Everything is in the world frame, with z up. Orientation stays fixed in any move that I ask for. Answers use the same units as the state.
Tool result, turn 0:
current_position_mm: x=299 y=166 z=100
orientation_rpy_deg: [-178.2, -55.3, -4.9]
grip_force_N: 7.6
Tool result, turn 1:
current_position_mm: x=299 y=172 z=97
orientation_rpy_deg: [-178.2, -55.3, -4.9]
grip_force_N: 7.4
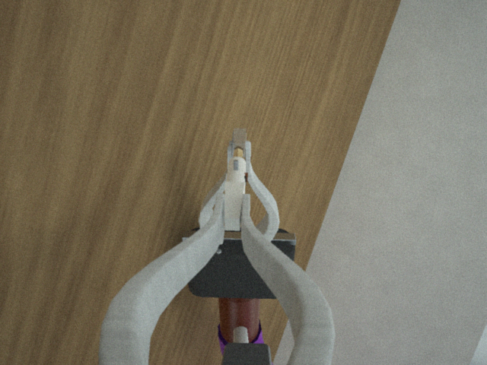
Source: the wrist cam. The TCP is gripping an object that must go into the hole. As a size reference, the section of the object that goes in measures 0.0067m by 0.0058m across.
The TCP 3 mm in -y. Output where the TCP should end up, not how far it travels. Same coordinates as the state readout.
x=299 y=169 z=97

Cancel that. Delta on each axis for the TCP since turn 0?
x=0 y=6 z=-3

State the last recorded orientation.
[-178.2, -55.3, -4.9]
